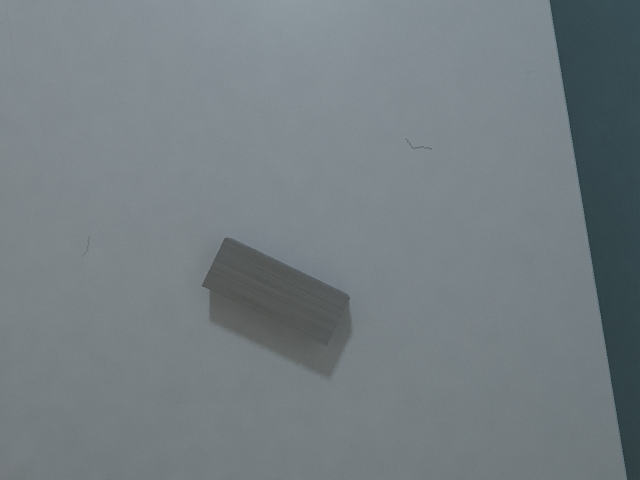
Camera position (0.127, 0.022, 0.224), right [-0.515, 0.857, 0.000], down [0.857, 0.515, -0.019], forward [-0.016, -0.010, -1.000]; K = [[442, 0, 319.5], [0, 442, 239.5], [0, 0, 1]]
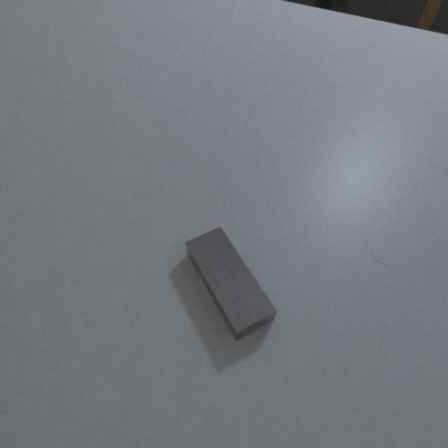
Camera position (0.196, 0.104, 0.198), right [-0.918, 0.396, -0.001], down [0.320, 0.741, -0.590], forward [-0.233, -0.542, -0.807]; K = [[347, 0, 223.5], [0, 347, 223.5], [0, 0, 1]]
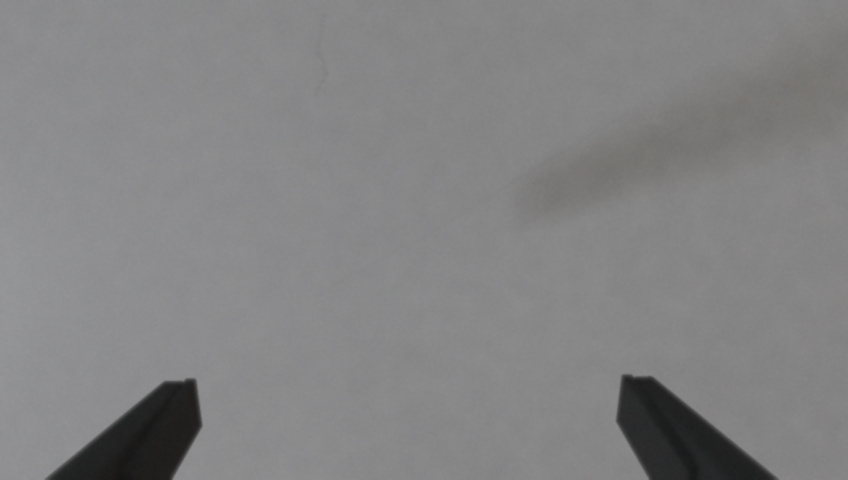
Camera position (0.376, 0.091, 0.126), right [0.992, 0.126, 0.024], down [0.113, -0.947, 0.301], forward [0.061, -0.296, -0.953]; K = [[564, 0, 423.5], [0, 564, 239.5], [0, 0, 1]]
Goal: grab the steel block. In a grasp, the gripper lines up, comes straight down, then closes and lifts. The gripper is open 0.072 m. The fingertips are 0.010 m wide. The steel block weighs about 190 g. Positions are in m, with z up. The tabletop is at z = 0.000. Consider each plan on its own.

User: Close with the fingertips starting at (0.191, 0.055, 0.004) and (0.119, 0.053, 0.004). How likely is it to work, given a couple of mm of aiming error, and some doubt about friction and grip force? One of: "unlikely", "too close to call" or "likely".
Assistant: unlikely

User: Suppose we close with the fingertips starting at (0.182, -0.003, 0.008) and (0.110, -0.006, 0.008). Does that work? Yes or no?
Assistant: Yes

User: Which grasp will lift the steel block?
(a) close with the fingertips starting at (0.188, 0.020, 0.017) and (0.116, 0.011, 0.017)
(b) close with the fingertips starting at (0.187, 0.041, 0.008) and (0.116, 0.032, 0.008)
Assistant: (b)

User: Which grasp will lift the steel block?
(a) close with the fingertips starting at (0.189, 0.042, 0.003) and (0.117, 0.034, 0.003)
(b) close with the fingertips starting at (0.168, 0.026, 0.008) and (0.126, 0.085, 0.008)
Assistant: (a)

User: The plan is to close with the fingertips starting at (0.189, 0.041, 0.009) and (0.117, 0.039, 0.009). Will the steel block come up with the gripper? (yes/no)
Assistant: yes

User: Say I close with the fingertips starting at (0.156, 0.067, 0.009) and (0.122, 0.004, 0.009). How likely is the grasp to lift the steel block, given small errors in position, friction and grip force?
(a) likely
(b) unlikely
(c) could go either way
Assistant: b

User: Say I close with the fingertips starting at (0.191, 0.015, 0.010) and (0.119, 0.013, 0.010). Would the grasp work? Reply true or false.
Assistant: true

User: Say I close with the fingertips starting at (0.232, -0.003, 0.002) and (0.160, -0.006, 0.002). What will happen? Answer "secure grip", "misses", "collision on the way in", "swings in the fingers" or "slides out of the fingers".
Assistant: collision on the way in

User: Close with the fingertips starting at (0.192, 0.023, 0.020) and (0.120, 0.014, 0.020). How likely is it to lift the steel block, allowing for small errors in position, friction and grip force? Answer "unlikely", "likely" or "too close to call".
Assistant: unlikely

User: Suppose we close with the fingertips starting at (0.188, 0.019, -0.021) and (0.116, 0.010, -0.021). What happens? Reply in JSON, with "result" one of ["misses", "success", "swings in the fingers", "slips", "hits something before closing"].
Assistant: {"result": "hits something before closing"}

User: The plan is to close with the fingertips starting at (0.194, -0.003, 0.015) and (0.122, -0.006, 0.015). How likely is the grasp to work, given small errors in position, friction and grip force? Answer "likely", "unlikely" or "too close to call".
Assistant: too close to call

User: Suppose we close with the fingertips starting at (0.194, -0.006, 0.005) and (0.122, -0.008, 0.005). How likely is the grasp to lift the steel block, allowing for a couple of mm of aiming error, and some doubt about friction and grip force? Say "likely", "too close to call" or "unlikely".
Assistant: likely
